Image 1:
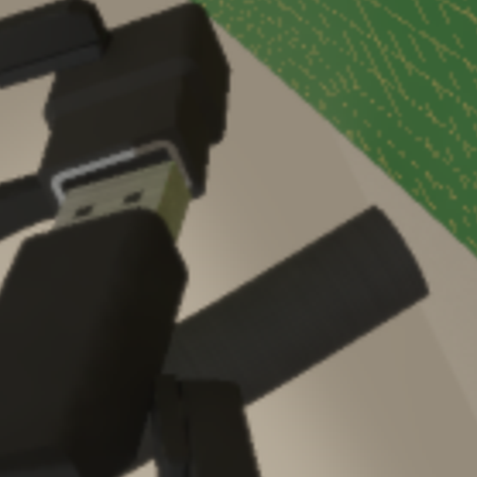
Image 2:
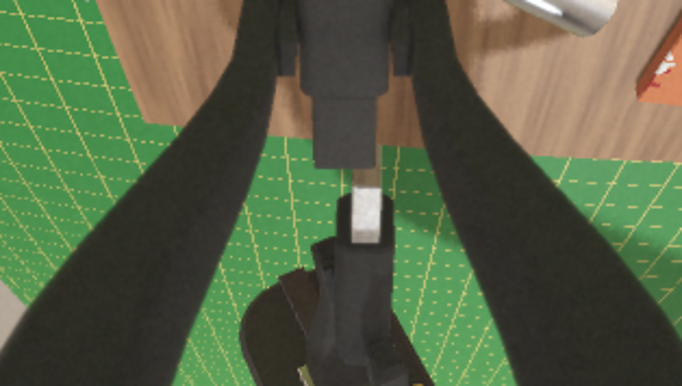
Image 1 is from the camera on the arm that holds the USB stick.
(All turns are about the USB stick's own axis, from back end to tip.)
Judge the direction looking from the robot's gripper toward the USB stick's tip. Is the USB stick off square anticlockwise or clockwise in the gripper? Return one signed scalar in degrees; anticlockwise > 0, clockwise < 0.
26
